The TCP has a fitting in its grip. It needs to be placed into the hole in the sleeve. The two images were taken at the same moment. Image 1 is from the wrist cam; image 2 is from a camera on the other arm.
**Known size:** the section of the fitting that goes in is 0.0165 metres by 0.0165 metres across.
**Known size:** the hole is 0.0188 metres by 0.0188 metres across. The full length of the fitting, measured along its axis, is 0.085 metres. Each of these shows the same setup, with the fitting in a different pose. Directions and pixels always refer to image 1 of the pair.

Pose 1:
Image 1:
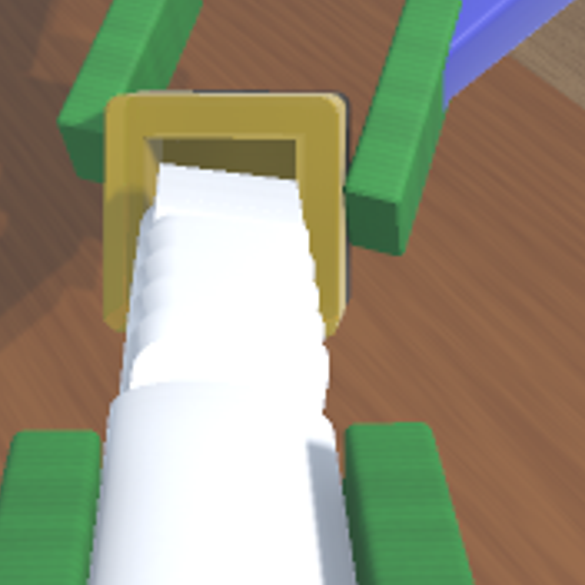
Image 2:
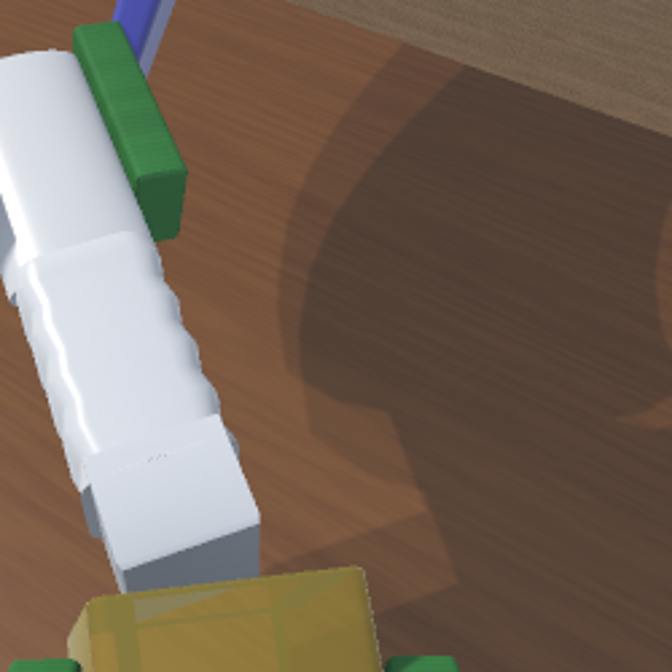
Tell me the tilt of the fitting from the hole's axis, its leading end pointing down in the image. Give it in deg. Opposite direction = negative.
-15.5
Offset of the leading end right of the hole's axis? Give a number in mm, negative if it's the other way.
+1
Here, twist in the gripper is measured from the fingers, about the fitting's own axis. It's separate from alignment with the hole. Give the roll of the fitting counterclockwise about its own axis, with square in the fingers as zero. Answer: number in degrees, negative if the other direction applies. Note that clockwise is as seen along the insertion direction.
-8.8
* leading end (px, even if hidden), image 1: (219, 234)
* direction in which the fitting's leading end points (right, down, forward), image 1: [-0.02, -0.21, 0.98]

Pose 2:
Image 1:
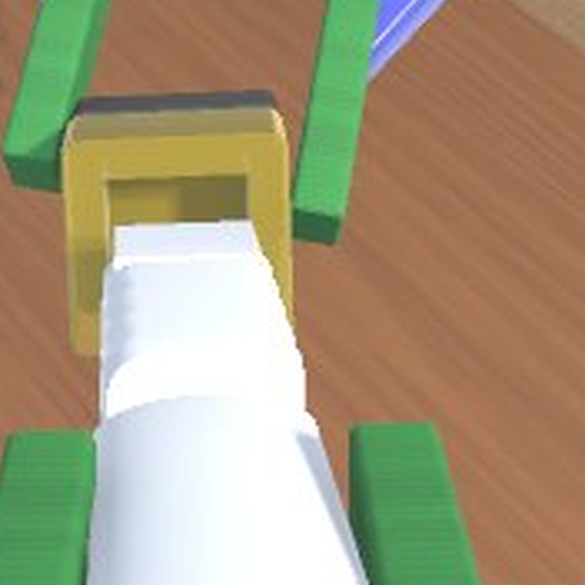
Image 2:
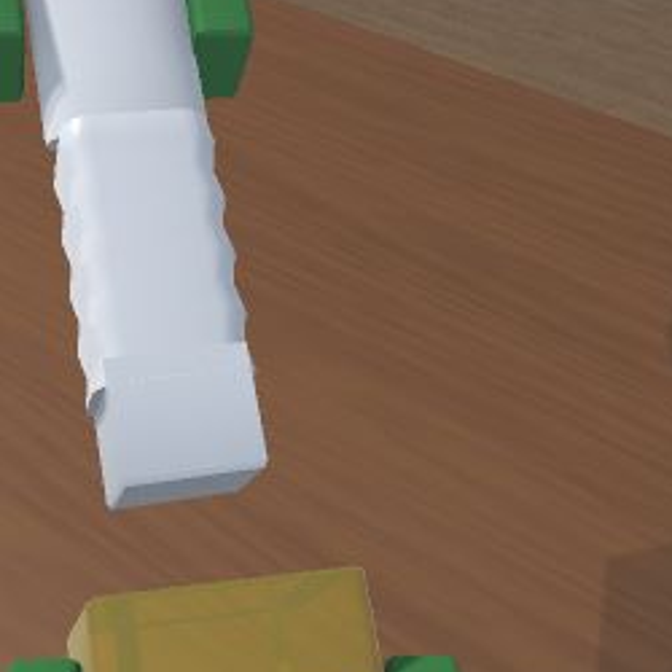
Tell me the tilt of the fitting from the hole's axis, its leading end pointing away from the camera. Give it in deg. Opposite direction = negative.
+4.2
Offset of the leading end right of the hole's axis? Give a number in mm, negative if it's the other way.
+1
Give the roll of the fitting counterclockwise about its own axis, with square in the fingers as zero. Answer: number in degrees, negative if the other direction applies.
+0.2
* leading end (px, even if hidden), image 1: (183, 288)
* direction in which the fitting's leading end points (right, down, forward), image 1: [-0.08, -0.09, 0.99]

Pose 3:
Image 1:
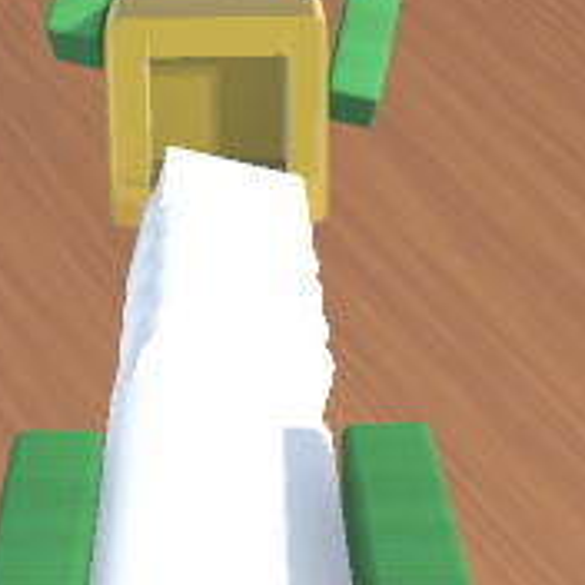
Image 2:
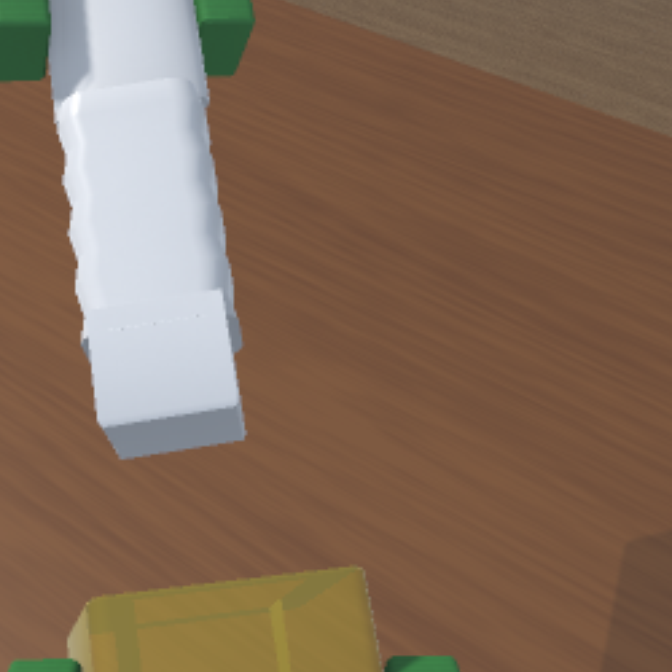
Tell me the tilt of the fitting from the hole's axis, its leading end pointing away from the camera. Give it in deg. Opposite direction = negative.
0.0
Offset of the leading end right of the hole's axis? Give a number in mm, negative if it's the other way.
0
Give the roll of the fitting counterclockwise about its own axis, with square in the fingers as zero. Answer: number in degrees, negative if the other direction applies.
-14.8
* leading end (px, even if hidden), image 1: (218, 221)
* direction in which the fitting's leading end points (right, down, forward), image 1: [-0.02, -0.24, 0.97]

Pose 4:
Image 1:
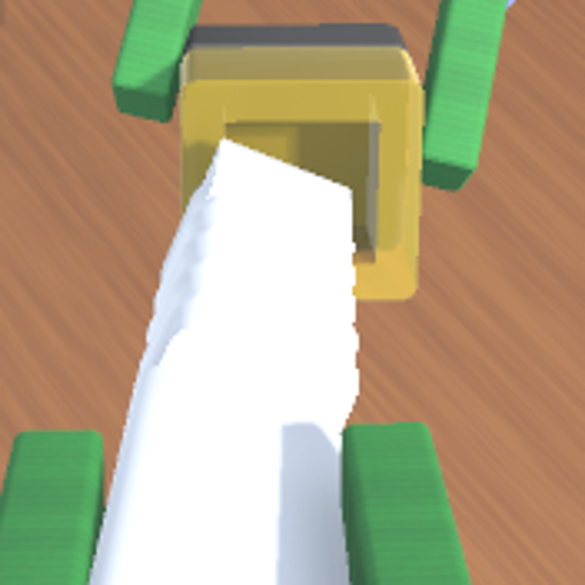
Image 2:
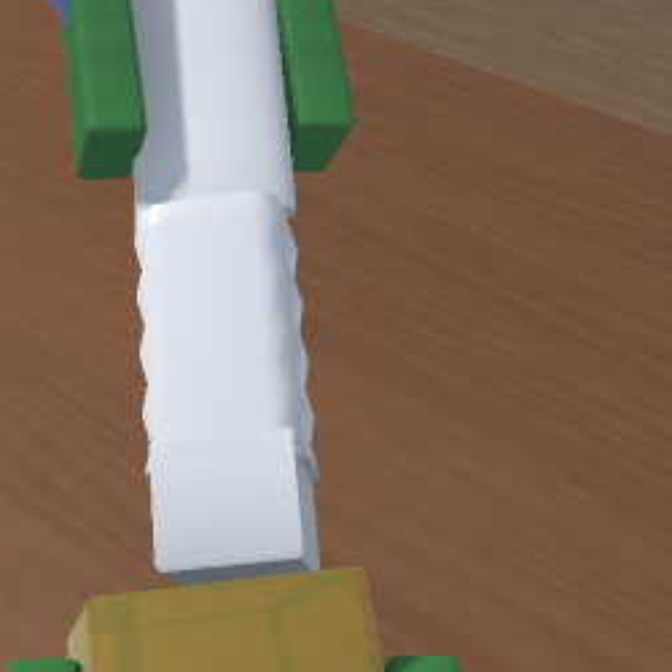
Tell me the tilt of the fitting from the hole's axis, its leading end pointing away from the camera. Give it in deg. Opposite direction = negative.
+1.5
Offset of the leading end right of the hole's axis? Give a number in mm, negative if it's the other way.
-5
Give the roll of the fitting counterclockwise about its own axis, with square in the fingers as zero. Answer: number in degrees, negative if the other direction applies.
-22.5
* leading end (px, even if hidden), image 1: (260, 220)
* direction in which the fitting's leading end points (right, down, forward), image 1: [0.05, -0.24, 0.97]

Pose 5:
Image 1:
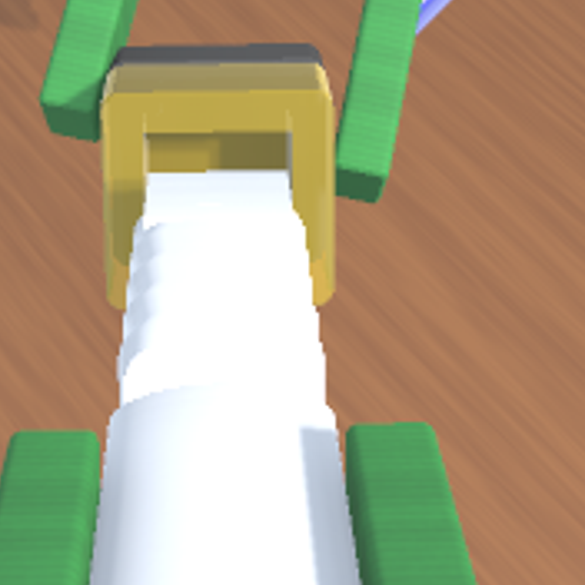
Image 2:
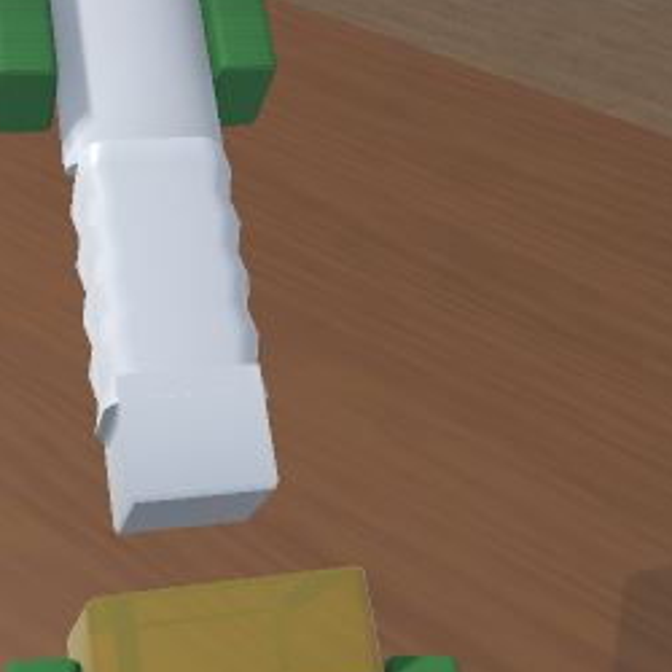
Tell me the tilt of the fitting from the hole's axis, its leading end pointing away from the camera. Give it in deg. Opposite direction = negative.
0.0
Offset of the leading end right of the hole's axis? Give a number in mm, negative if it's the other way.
0
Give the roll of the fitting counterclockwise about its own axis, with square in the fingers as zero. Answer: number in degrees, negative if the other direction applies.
0.0
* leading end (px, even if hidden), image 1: (218, 234)
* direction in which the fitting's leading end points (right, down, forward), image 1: [-0.02, -0.21, 0.98]

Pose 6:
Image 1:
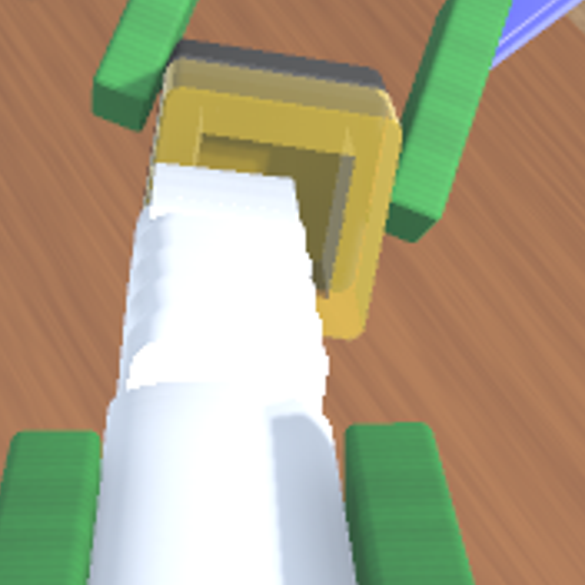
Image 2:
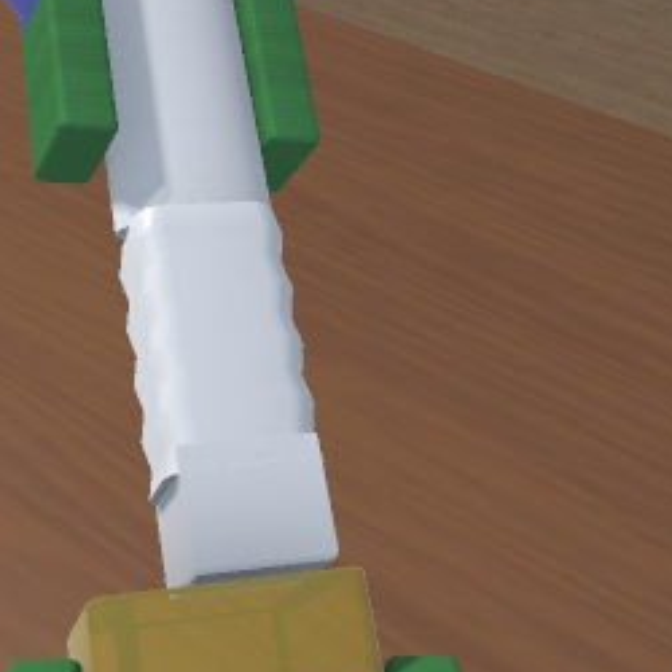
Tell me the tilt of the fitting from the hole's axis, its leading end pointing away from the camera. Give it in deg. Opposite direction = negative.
-0.2
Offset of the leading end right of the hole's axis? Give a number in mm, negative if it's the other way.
-6
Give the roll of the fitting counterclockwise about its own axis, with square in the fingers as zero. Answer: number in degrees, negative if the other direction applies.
-8.5
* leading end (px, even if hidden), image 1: (215, 232)
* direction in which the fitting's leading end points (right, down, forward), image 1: [-0.03, -0.21, 0.98]
